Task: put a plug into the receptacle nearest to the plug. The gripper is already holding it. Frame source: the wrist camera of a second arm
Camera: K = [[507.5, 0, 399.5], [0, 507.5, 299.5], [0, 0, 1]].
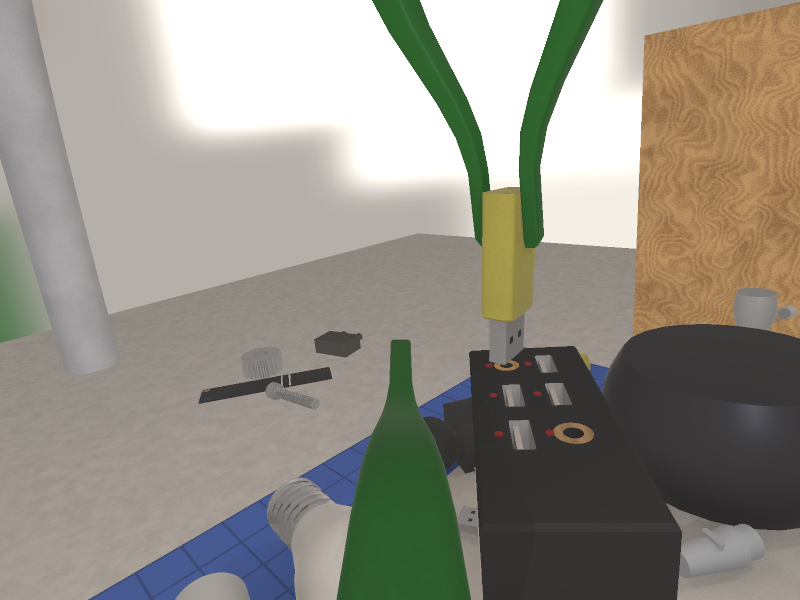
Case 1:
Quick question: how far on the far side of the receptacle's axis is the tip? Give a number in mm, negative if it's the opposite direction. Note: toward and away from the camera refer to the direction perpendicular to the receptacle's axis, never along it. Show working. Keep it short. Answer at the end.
Tip at (506, 355), receptacle at (513, 395)
Gap along the axis ≈ 11.9 mm
Pushed straight in, it lands at (508, 396)
Its miss has a component of 1.4 px towards the camera
Scale that way ≈ 1.78 px/mm
Offset = 1.4 / 1.78 = 0.8 mm
=> -0.8
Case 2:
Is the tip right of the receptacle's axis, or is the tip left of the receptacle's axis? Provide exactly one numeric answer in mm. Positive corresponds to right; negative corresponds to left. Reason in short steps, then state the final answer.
Tip at (506, 355), receptacle at (513, 395)
Gap along the axis ≈ 11.9 mm
Pushed straight in, it lands at (508, 396)
Its miss has a component of 5.0 px left
Scale that way ≈ 3.82 px/mm
Offset = 5.0 / 3.82 = 1.3 mm
=> -1.3
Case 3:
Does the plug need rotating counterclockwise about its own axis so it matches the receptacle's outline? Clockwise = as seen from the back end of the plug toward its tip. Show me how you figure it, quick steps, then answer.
Across its tip, its midline runs from (498, 353) to (514, 357)
Matched to the receptacle, that would run from (497, 355) to (515, 355)
So it's rolled about 29° clockwise
=> yes
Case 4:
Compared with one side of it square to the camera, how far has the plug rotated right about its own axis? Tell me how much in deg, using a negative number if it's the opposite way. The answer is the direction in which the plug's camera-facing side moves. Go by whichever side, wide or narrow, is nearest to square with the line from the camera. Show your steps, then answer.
Across its tip, its midline runs from (498, 353) to (514, 357)
Square to the camera, that would run from (497, 355) to (515, 355)
So it's rolled about 23° left
=> -23
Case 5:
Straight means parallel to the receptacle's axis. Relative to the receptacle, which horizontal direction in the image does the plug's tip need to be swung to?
Right
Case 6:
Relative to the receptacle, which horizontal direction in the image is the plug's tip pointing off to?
Left
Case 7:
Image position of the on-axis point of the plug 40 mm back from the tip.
(510, 200)
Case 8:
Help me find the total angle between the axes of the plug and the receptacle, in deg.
3 degrees
